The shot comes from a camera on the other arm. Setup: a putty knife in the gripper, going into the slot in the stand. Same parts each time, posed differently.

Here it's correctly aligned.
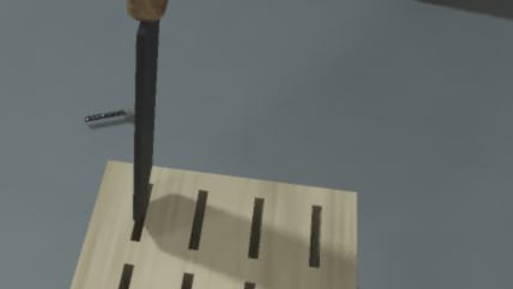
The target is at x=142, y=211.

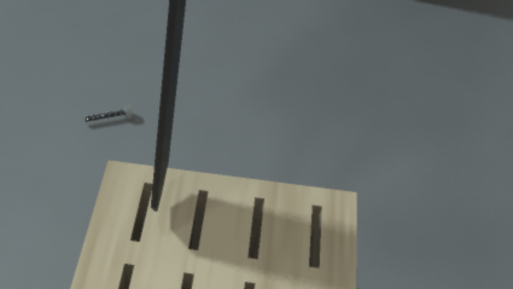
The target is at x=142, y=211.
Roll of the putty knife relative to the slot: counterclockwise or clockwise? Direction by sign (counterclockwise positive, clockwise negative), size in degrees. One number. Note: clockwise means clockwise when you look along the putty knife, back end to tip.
0.0

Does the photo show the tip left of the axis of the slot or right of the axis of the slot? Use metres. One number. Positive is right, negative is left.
0.005

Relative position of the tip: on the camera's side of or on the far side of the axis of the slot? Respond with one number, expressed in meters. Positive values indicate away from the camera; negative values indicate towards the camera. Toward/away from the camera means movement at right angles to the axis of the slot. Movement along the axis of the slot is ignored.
-0.001
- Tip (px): x=158, y=203
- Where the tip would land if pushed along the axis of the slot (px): x=157, y=213

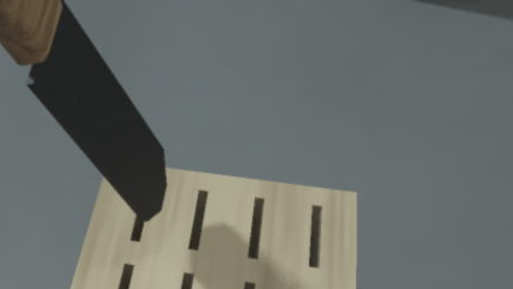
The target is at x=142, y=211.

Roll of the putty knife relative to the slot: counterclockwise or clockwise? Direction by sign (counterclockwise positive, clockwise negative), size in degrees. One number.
-4.5

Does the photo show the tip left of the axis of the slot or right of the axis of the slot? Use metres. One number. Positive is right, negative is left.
0.007

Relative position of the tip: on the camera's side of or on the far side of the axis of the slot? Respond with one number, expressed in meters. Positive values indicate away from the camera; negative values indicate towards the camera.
-0.005
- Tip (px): x=162, y=197
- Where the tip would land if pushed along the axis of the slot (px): x=161, y=223

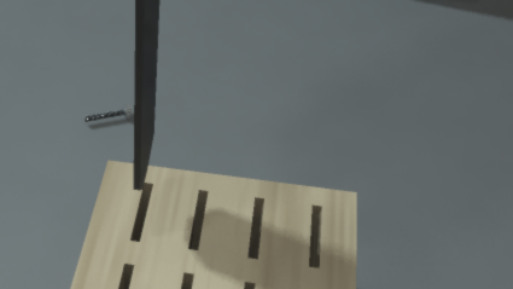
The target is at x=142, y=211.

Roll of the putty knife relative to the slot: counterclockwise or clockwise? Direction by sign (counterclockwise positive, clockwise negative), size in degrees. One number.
0.0

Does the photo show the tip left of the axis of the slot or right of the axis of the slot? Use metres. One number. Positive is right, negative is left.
0.000

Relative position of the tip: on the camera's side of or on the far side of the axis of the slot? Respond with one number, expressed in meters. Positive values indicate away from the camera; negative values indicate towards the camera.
0.000
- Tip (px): x=143, y=178
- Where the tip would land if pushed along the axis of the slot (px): x=142, y=211

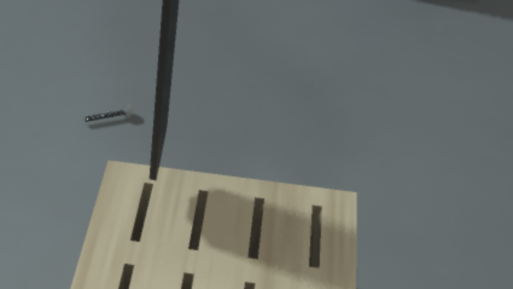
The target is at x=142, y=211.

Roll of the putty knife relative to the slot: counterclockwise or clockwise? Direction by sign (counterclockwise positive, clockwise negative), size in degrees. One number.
0.8

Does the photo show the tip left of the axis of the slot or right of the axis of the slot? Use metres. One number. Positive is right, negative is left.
0.004

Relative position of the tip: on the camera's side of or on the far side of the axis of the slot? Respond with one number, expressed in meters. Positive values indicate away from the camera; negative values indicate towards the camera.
0.007
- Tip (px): x=156, y=171
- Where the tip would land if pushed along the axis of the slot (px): x=155, y=196
